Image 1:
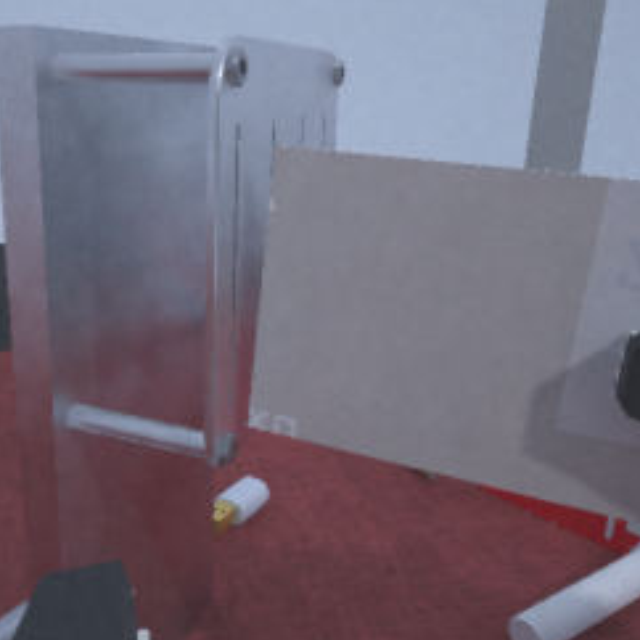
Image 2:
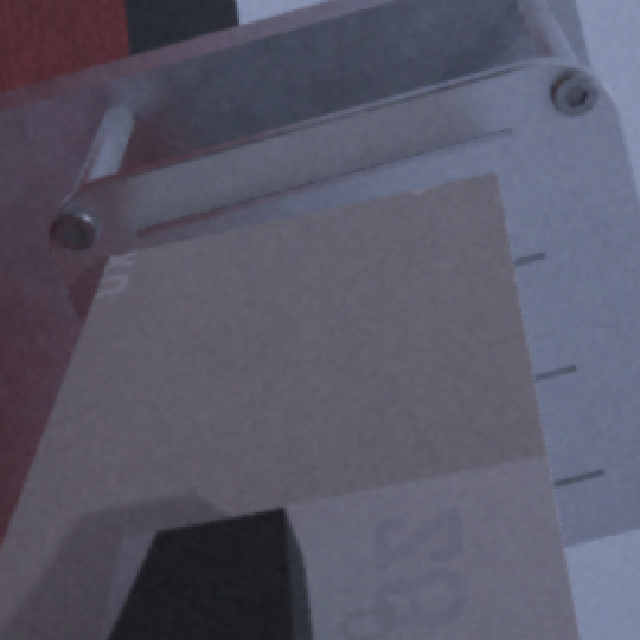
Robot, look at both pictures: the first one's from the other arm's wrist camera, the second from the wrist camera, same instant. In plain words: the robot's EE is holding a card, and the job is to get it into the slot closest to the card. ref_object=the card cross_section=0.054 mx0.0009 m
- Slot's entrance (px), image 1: (234, 274)
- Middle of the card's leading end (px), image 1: (260, 293)
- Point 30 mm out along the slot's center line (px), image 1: (402, 294)
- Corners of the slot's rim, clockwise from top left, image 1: (236, 130), (238, 130), (232, 403), (230, 405)
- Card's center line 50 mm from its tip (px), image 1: (560, 345)
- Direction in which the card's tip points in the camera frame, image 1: [-0.92, -0.16, 0.36]
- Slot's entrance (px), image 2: (321, 183)
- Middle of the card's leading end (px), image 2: (300, 217)
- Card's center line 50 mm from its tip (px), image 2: (267, 499)
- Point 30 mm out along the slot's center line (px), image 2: (320, 309)
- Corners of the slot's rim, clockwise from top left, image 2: (139, 229), (503, 129), (505, 137), (142, 236)
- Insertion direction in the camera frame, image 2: [-0.05, -0.36, 0.93]
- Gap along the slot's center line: 4.7 mm
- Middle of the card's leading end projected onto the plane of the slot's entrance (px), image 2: (301, 200)
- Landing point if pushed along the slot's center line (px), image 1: (237, 290)

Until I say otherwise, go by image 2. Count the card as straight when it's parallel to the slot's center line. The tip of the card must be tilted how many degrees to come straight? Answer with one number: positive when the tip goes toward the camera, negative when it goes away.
-2.5°

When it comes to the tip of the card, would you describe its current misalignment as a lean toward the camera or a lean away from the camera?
Toward

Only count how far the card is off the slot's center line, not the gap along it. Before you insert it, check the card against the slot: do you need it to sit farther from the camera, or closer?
Closer

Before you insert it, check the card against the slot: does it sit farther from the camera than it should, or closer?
Farther

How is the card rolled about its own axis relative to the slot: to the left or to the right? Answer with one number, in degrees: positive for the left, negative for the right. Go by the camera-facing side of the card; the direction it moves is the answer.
-1.5

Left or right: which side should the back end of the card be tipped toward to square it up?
Right

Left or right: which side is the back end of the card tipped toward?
Left

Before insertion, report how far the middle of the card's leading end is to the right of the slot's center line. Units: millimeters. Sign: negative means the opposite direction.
-2.7

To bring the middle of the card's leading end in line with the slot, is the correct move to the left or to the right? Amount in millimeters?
Right, 2.7 mm
